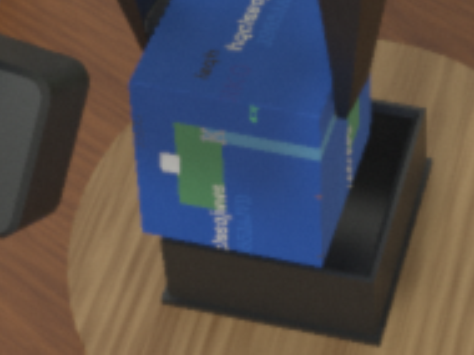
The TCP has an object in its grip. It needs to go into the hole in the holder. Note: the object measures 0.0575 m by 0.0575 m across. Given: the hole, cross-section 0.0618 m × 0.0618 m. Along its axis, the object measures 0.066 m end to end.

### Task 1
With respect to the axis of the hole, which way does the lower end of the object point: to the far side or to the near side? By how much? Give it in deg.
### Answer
Near side, 5.9°
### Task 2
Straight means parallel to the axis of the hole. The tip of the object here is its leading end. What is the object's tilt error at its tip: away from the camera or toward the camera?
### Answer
The tip is off by 5.9° toward the camera.
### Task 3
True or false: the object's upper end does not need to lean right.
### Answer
true
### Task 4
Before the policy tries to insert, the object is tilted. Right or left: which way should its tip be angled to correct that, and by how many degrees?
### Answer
Right, 2.1 degrees
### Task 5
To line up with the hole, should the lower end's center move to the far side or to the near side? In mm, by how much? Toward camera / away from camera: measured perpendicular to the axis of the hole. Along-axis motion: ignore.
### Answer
Far side, 4.8 mm
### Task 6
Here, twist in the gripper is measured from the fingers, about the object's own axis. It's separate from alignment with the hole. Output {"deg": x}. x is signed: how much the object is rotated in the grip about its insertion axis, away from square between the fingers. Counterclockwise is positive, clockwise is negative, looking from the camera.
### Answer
{"deg": 9.1}
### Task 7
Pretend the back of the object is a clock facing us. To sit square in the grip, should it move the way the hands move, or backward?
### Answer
It should move the way the hands move, 9.1°.
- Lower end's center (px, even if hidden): (259, 181)
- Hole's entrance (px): (297, 172)
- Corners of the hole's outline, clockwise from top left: (234, 81), (413, 114), (365, 271), (174, 234)
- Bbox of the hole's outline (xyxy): [174, 81, 413, 271]
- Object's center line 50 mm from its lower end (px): (255, 69)
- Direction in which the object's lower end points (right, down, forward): [-0.05, 0.81, 0.59]
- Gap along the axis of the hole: 4.2 mm
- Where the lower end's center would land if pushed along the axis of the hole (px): (260, 189)
